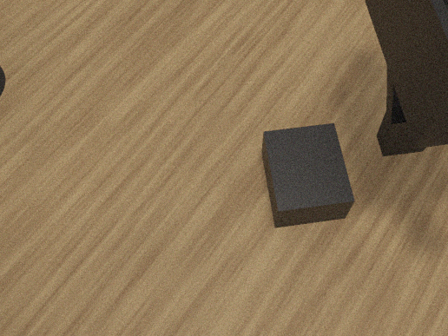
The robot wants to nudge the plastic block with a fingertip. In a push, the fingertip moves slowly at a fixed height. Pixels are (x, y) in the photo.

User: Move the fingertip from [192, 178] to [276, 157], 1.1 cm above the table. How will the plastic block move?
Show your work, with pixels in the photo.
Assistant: In the photo, it goes mostly right.
The center of mass is at [304, 175].
The push's line passes above the center of mass.
Pushing right, above the center of mass, turns it clockwise.
Answer: It slides, and turns clockwise by about 15° (seen from above).
